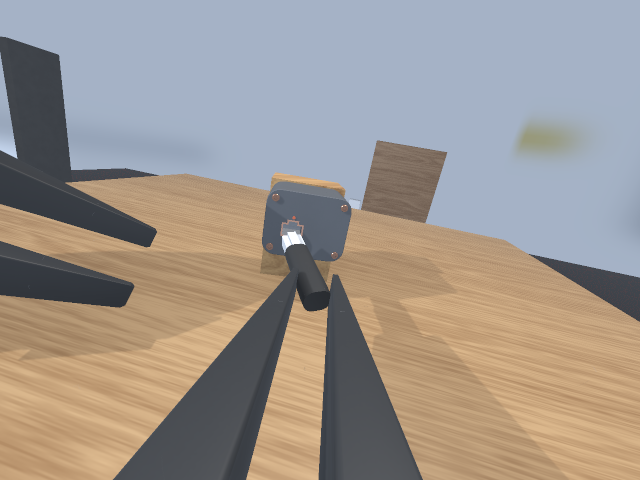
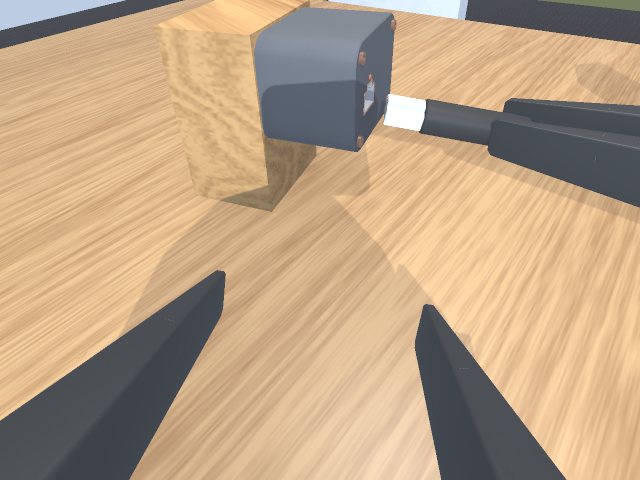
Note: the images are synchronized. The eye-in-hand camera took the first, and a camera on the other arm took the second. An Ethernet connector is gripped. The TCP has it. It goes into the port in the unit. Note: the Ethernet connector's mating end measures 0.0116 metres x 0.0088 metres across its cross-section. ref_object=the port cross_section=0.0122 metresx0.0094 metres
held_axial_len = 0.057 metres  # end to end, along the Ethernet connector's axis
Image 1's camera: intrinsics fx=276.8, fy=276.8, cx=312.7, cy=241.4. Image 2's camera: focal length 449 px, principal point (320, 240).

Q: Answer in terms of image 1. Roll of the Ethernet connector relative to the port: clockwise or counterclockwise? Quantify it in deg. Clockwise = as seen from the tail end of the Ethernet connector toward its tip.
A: counterclockwise, 8°
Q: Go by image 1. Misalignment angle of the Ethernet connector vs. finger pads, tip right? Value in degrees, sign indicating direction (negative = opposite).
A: -22
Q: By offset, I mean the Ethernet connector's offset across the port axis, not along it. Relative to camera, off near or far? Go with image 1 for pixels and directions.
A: Far
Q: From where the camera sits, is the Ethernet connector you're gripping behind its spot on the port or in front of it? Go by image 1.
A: Behind
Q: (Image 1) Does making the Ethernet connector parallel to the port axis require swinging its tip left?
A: no
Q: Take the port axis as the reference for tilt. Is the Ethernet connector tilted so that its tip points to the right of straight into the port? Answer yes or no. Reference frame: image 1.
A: no
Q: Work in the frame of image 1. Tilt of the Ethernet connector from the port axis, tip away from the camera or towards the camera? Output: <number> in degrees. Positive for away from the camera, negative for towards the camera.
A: -11
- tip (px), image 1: (291, 239)
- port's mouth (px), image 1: (292, 230)
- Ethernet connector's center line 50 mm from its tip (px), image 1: (313, 291)
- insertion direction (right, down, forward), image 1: [-0.06, -0.33, 0.94]
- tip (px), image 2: (385, 109)
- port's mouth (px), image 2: (369, 98)
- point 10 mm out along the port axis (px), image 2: (393, 101)
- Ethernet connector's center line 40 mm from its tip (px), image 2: (483, 126)
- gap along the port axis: 7.1 mm
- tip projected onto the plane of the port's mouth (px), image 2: (368, 107)
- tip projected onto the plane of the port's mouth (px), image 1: (291, 236)
